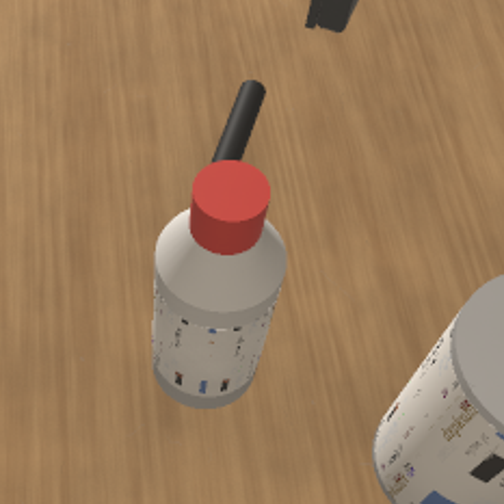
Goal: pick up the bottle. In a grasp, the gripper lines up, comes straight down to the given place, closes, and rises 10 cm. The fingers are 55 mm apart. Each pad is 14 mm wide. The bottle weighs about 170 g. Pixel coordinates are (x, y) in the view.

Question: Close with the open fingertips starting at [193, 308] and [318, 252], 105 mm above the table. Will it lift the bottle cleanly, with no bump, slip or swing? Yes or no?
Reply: No
